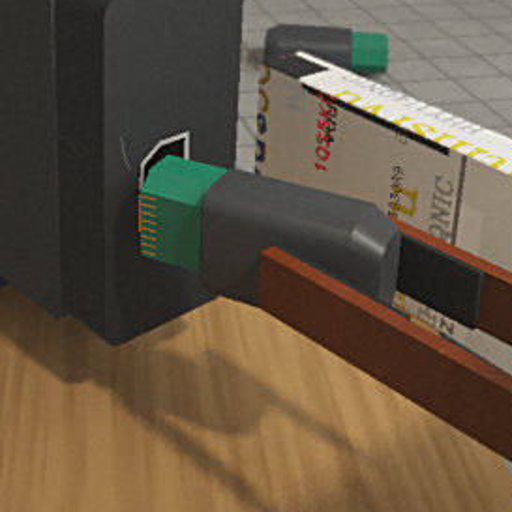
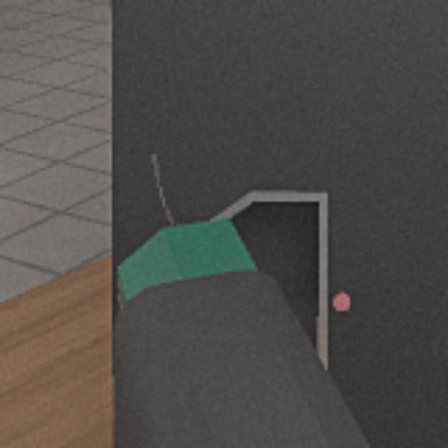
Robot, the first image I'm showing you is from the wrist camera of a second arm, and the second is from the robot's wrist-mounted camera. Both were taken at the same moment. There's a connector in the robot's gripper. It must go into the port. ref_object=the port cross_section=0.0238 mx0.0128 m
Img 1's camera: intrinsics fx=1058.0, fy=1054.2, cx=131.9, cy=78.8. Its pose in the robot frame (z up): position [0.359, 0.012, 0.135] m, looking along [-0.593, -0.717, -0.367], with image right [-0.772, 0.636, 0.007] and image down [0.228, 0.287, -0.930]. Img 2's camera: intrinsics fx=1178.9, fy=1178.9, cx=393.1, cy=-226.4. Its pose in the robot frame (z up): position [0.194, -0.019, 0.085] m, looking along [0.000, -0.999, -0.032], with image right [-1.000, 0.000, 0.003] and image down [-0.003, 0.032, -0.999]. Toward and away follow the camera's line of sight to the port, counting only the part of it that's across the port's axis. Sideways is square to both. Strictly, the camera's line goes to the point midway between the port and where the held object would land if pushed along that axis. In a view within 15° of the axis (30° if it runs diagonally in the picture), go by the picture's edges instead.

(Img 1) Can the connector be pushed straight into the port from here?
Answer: Not yet. Tilt the connector's tail end 13 degrees down in the image and 15 degrees towards the camera, pivoting on its tip. Shift the connector 5.6 mm up in the image and 7.2 mm away from the camera. Then push it straight in.
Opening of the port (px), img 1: [163, 189]
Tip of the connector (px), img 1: [153, 211]
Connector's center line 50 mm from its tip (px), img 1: [364, 270]
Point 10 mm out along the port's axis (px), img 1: [192, 204]
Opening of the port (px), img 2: [264, 300]
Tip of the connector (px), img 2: [176, 329]
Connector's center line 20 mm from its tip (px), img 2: [209, 425]
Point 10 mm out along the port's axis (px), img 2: [254, 344]
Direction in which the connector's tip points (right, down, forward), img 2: [-0.33, -0.02, 0.94]
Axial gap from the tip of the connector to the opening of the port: 7.0 mm
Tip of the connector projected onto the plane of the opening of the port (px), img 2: [187, 299]
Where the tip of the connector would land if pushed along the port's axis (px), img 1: [134, 199]
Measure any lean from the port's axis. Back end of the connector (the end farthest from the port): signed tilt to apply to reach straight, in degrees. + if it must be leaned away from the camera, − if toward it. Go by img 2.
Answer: 6°
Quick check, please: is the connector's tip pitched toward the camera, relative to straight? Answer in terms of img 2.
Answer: No
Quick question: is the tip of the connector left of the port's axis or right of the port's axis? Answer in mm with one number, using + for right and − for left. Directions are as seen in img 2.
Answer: -8.8
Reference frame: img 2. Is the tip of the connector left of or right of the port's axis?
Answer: Left
